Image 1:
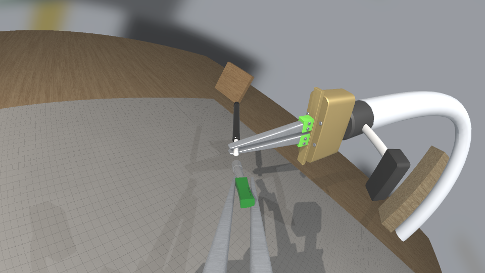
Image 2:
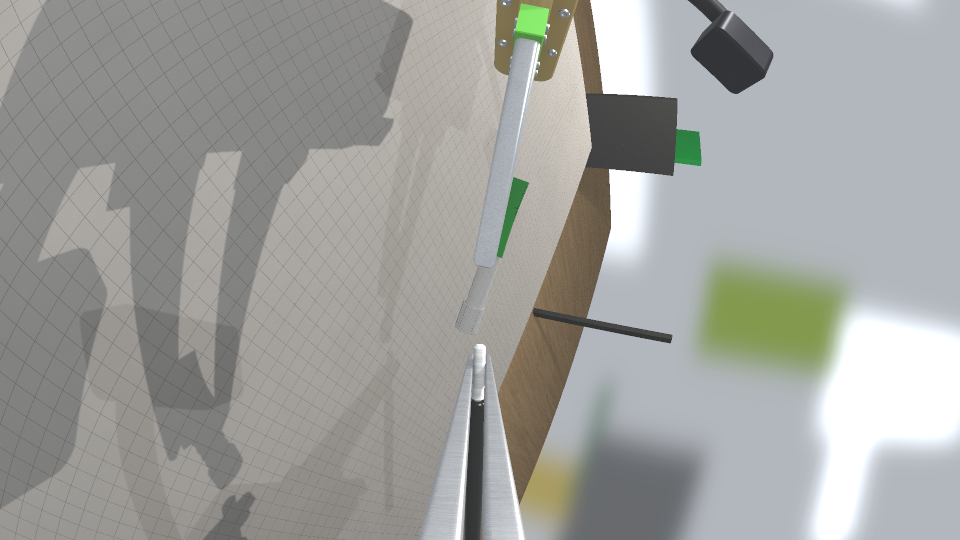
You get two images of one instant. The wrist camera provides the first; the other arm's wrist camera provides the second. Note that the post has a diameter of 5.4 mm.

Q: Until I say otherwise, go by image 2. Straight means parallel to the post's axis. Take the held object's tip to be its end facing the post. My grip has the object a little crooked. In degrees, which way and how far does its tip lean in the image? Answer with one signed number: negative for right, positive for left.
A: 17°
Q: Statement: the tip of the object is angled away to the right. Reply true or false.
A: false
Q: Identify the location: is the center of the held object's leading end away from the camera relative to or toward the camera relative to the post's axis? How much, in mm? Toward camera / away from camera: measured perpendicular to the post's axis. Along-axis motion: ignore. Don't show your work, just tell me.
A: toward, 0.2 mm
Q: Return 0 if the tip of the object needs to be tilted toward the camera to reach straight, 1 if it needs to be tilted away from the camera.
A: 0
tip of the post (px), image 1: [236, 155]
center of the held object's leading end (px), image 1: [236, 164]
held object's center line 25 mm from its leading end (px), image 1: [239, 175]
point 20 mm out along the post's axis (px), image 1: [235, 168]
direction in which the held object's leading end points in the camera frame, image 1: [-0.16, -0.31, 0.94]
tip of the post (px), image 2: [479, 344]
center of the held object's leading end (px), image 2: [465, 329]
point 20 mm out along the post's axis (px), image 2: [481, 299]
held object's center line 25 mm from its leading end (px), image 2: [484, 275]
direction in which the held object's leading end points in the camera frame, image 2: [-0.33, 0.93, 0.18]
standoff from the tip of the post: 6.6 mm
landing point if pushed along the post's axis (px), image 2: [464, 344]
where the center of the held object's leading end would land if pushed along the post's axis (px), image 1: [236, 159]
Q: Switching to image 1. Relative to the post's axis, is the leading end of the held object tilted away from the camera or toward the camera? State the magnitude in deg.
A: away, 17 degrees
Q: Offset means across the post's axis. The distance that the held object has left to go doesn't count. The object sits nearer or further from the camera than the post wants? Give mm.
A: Further, 6.5 mm.
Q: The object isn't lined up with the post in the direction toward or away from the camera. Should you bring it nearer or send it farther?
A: Nearer
